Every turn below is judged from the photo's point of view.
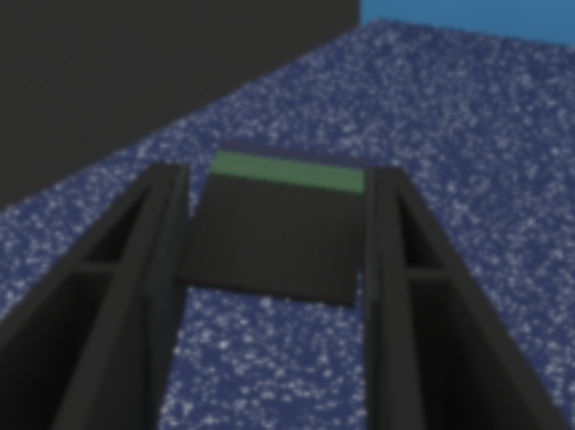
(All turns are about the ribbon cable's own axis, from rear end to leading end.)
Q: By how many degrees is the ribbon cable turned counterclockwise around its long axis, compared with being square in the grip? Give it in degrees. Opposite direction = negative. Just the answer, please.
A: -6
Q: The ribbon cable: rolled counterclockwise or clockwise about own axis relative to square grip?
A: Clockwise
